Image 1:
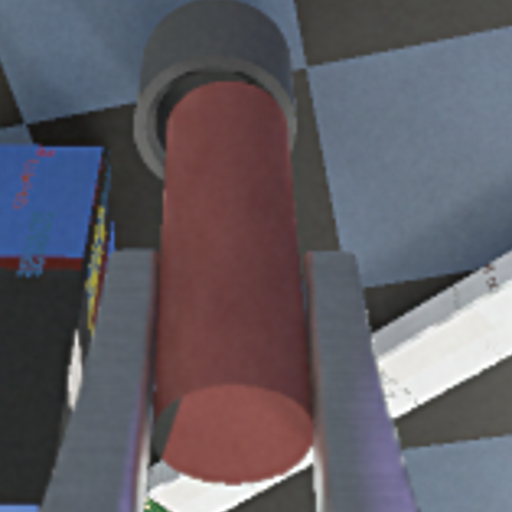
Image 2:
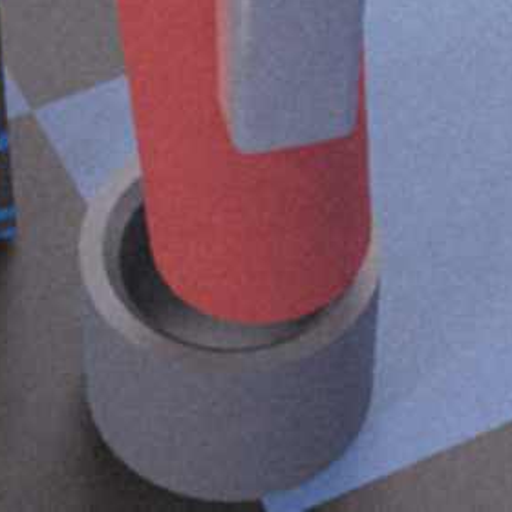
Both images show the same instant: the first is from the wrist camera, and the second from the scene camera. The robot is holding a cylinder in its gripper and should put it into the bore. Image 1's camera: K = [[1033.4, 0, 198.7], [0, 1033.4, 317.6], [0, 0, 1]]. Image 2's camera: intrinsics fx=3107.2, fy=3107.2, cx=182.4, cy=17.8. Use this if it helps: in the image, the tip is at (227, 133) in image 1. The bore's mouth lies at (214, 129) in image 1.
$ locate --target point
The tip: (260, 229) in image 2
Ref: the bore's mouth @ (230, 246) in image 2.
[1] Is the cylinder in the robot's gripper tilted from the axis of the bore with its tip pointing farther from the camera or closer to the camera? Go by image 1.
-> closer
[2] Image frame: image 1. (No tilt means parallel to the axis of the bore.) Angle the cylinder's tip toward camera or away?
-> away
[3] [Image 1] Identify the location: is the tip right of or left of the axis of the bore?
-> right
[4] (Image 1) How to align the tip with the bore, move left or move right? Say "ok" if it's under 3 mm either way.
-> ok
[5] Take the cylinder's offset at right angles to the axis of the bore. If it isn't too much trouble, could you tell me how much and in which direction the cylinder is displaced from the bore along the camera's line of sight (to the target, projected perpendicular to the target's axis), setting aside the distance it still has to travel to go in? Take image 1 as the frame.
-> 2.0 mm toward the camera
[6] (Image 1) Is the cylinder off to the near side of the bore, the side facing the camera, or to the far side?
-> near
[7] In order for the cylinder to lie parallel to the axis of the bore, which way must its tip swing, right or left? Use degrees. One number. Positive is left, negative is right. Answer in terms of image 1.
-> -1
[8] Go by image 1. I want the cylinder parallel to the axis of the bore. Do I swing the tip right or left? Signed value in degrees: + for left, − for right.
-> -1
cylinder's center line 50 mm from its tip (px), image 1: (232, 408)
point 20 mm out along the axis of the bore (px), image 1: (211, 210)
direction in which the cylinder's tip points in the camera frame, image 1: [0.01, -0.72, 0.70]
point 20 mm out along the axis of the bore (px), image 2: (231, 83)
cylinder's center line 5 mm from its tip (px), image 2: (257, 192)
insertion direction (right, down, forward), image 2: [0.01, 0.65, 0.76]
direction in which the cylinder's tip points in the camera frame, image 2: [0.07, 0.62, 0.78]
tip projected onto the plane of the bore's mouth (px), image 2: (260, 260)
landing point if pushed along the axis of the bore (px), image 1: (227, 118)
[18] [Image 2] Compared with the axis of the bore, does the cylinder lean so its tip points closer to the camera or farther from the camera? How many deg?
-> farther, 2°
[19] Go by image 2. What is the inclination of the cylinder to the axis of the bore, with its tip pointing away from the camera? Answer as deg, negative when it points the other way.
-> 2
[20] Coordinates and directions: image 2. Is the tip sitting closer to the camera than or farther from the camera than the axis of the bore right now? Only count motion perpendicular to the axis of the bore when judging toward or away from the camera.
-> closer
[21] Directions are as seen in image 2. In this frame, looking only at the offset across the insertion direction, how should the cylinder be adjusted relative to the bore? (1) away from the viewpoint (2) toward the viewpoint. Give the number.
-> 1
